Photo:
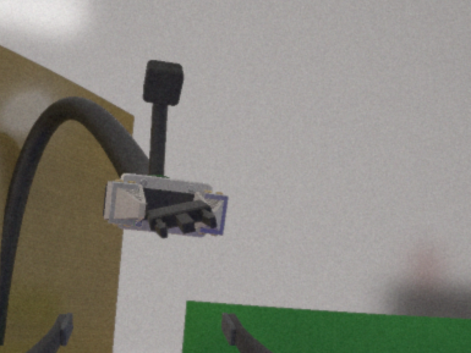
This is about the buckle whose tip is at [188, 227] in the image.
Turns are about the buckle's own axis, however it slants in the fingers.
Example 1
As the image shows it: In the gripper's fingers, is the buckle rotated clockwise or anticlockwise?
anticlockwise
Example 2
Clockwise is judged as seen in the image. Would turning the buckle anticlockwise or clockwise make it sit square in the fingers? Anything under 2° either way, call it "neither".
clockwise
